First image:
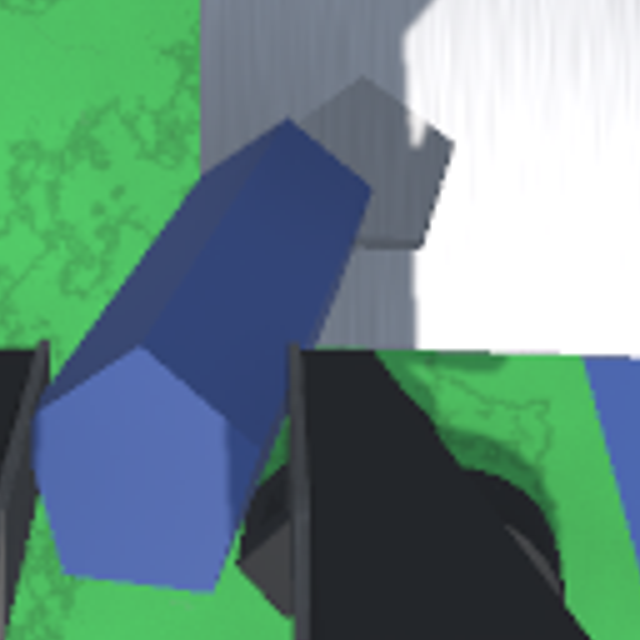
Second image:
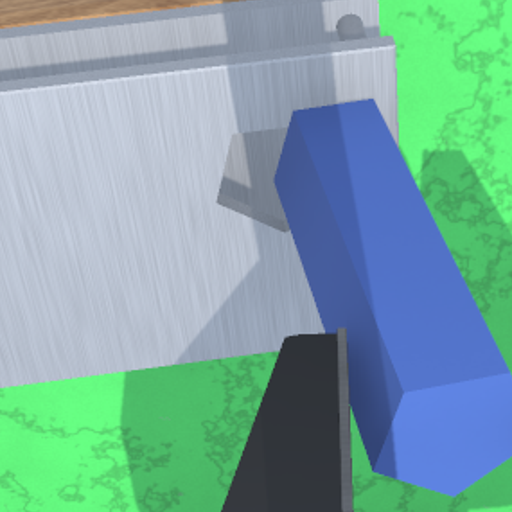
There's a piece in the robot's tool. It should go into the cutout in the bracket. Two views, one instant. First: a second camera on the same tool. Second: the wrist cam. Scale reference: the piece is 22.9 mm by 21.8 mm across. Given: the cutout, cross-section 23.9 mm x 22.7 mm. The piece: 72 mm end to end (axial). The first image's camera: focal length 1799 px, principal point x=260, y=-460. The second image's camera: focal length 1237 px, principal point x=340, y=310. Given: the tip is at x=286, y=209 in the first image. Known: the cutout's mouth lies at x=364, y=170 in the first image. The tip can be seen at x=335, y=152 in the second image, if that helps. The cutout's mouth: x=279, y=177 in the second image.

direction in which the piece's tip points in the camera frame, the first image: [0.20, 0.02, 0.98]
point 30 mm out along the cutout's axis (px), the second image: x=297, y=280
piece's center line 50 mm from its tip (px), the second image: x=411, y=331
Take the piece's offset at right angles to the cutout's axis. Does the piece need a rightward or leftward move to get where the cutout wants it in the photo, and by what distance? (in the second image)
Leftward, 10.6 mm
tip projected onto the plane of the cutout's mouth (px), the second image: x=334, y=147
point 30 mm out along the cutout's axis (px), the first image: x=350, y=254
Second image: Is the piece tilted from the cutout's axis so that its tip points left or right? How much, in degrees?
left, 5°
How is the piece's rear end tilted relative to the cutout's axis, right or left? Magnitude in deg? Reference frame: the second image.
right, 5°
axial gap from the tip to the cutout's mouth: 1.7 mm
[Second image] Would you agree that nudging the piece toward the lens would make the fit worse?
Yes
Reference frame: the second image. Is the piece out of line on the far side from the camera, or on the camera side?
On the camera side, 3.8 mm.
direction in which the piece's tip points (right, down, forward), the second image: [-0.22, -0.62, 0.75]
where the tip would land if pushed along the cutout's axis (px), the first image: x=287, y=205
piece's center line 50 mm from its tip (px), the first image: x=195, y=374
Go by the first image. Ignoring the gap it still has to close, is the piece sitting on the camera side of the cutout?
No
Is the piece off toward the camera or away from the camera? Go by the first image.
away from the camera
